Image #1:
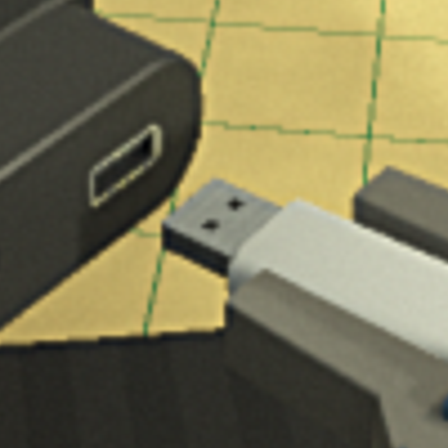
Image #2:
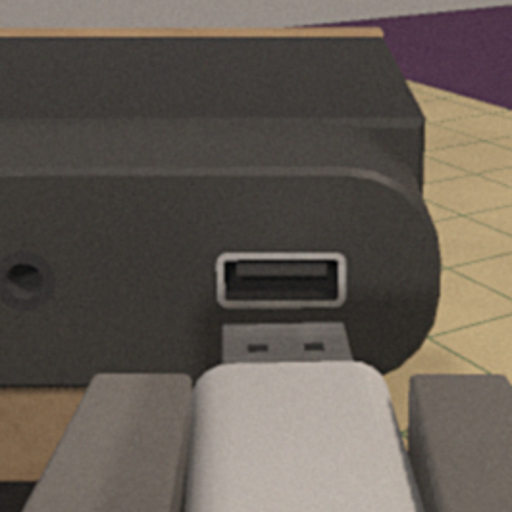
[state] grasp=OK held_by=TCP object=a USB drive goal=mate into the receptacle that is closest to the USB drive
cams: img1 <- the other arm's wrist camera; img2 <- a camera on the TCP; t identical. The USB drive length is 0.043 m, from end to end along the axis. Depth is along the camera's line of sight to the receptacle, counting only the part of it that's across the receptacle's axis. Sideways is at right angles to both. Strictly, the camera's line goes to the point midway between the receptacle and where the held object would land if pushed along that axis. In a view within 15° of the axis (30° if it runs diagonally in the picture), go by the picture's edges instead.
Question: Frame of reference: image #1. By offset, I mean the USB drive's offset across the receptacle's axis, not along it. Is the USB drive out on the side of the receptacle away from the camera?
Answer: Yes
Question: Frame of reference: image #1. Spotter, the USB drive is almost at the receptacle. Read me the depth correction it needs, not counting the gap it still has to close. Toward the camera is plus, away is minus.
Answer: +1.9 mm
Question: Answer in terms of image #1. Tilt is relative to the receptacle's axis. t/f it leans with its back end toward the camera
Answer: false
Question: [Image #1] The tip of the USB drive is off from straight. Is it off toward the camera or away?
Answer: toward
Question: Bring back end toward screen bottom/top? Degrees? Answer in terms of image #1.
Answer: Toward screen bottom, 2°
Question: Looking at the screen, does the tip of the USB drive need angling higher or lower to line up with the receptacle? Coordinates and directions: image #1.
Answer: Higher
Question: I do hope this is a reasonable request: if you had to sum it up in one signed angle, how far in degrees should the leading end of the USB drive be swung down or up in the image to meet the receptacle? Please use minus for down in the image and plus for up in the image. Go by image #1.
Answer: +2°
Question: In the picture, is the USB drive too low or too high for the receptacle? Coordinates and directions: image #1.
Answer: It's too low in the picture.
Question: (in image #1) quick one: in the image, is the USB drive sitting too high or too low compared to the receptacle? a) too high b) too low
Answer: b
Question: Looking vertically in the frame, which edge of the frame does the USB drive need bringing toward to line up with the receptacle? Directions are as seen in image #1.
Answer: The top edge
